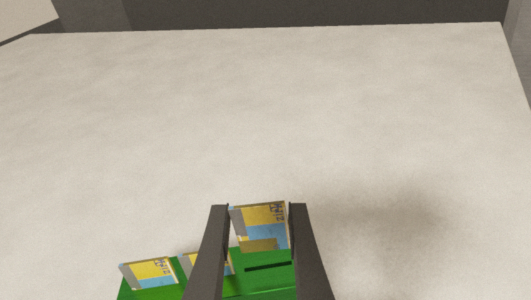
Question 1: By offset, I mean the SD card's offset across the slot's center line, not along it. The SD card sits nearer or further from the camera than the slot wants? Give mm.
Nearer, 2.3 mm.
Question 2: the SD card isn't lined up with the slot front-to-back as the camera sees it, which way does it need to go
back, away from the camera
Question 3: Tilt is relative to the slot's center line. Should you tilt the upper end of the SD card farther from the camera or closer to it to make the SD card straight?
farther
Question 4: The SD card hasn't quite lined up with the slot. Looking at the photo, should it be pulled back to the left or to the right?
It should be pulled back to the left.
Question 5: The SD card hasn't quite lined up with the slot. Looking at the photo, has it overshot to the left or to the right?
It has overshot to the right.
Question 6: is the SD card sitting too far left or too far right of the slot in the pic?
too far right
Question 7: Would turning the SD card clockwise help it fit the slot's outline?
No.
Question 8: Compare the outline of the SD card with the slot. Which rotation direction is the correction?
Counterclockwise
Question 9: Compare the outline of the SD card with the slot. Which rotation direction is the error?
Clockwise
